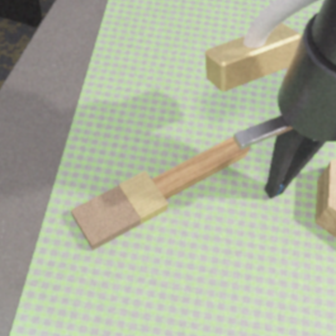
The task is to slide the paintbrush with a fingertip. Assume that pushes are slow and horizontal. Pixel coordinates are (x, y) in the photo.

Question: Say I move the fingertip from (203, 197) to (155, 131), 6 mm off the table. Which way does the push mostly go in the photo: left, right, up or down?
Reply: up

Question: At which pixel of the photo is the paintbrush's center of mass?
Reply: (156, 190)

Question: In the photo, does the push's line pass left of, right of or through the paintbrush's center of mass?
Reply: Right of it

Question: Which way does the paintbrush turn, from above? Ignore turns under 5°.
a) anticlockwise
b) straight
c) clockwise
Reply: a
